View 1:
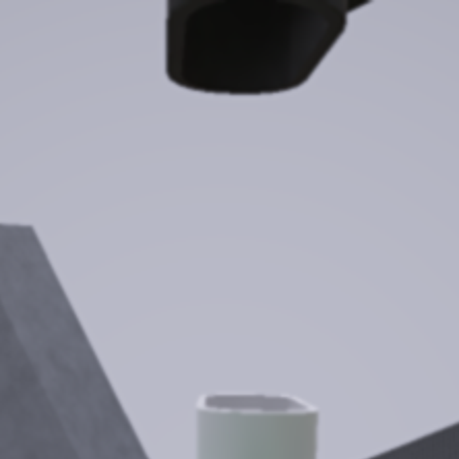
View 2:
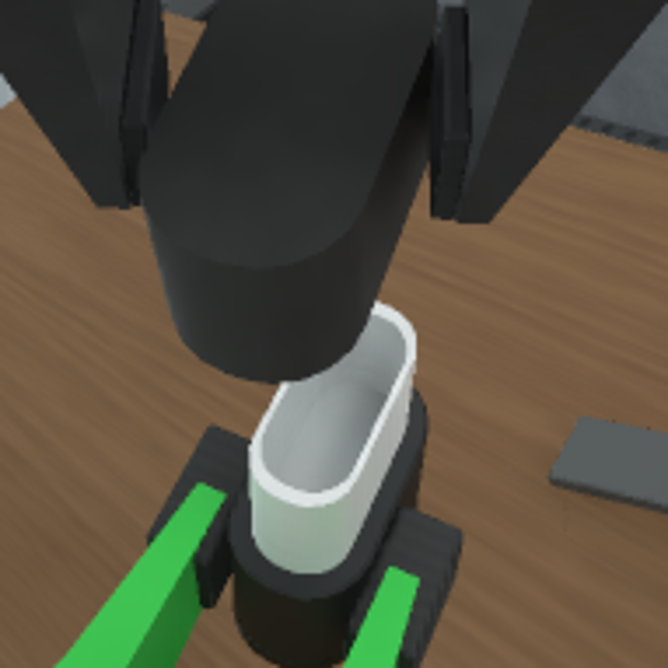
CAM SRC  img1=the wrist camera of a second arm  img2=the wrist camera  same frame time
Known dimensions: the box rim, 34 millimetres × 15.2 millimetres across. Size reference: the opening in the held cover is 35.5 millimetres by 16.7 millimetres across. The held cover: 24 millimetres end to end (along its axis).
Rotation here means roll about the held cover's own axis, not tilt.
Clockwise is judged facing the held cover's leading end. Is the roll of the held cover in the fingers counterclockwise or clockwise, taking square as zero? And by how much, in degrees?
18.2 deg counterclockwise
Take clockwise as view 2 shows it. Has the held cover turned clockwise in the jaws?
yes
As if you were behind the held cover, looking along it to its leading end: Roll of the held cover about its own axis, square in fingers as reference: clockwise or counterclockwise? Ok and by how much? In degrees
18.2 deg clockwise
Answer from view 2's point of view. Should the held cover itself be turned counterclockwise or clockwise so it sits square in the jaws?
counterclockwise
